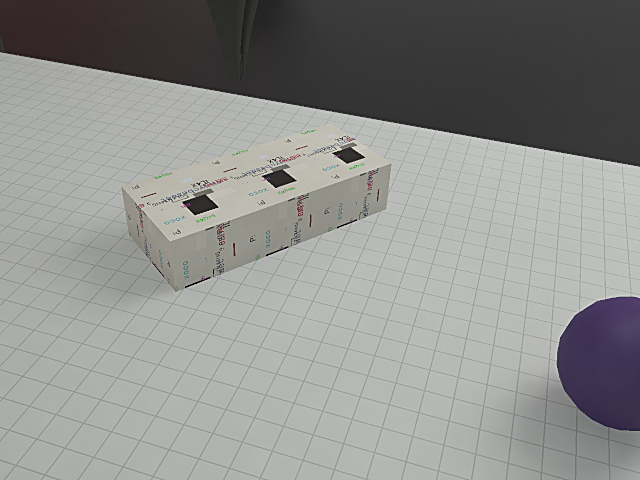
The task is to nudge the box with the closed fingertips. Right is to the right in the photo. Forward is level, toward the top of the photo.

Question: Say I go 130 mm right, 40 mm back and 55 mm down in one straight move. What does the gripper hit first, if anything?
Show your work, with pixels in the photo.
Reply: Path of the gripper's tip: (236, 79) to (433, 190)
Height above the table: 112 mm to 57 mm
Nothing is in the way.
Answer: Nothing
